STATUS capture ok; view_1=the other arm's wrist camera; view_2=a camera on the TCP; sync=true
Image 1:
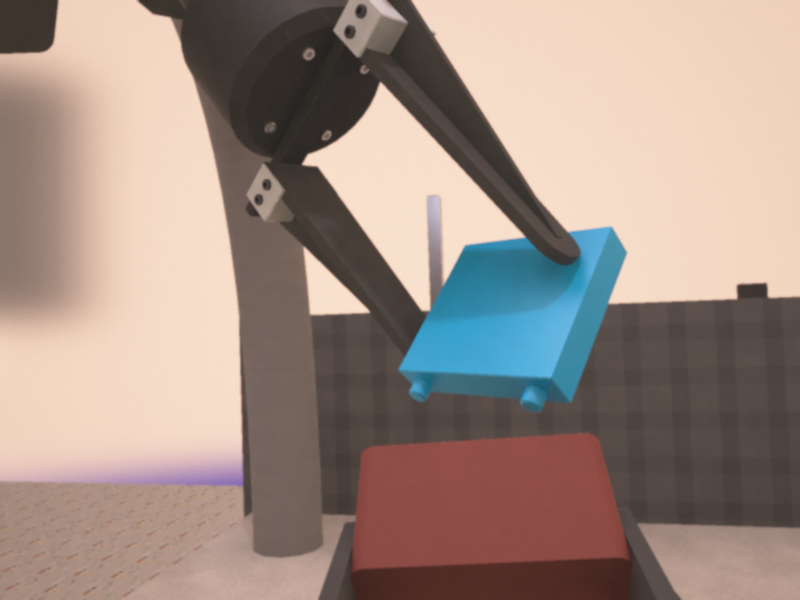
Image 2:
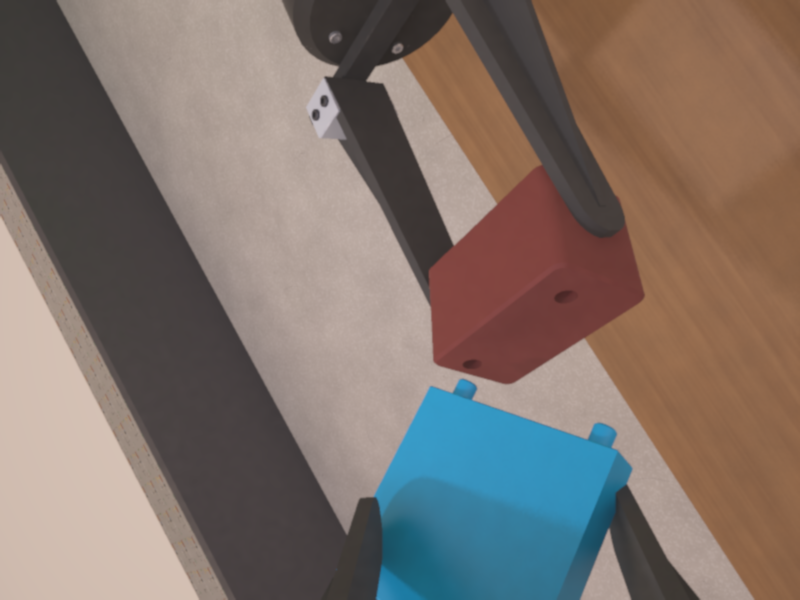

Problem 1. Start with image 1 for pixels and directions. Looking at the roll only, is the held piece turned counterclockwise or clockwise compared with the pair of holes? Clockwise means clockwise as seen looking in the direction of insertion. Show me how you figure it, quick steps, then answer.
Across its leading end, its midline runs from [410, 396] to [538, 408]
Matched to the pair of holes, that would run from [396, 377] to [549, 429]
So it's rolled about 27° clockwise
Final answer: clockwise

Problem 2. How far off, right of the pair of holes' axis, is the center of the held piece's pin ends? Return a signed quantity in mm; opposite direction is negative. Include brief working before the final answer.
Leading end at [469, 402], pair of holes at [487, 466]
Gap along the axis ≈ 24.6 mm
Pushed straight in, it lands at [473, 466]
Its miss has a component of 13.4 px left
Scale that way ≈ 3.64 px/mm
Offset = 13.4 / 3.64 = 3.7 mm
Final answer: -3.7

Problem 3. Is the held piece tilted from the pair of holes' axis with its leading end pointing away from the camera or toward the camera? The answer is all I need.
away

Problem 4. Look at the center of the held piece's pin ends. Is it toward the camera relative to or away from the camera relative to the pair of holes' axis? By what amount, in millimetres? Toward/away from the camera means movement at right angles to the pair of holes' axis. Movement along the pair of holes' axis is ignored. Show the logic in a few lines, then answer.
Image 1: leading end at [469, 402], pair of holes at [487, 466]
Image 2: leading end at [532, 403], pair of holes at [515, 333]
Let g be the gap along the axis, d the offset away from image 1's camera, and s the offset to the right in image 1
s ≈ -3.7 mm
In image 1 it looks 19.5 mm out along the axis: 0.78 g - 0.63 d - 0.01 s = 19.5
In image 2 it looks 19.6 mm out along the axis: 0.86 g + 0.34 d + 0.38 s = 19.6
Solving: g = 24.6 mm, d = -0.4 mm
Final answer: 0.4 mm toward

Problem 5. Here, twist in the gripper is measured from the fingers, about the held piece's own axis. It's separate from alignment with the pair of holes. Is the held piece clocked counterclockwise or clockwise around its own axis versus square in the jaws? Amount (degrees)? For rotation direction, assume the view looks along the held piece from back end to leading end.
28 degrees counterclockwise

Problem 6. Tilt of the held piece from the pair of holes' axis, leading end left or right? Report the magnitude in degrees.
27 degrees left

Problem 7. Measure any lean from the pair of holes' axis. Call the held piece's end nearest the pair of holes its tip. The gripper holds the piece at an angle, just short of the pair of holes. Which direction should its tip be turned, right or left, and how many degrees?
Right, 27 degrees
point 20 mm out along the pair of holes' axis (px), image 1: [482, 413]
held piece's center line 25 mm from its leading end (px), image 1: [499, 336]
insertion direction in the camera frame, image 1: [-0.03, 0.60, -0.80]
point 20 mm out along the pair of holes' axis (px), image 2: [523, 393]
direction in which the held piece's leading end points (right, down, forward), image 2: [0.46, -0.84, 0.27]
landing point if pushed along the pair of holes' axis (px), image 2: [522, 327]

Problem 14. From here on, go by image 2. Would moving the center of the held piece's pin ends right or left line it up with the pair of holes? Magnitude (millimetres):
2.1 mm left

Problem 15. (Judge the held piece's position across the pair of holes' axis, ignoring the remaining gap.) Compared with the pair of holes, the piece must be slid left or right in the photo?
Left
